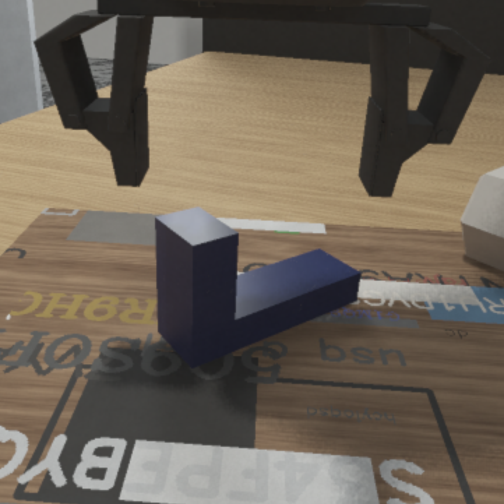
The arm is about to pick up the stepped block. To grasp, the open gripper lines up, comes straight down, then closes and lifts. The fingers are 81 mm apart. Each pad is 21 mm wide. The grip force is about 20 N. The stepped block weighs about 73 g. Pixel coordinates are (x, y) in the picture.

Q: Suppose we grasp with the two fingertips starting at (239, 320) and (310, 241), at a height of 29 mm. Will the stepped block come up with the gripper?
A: No
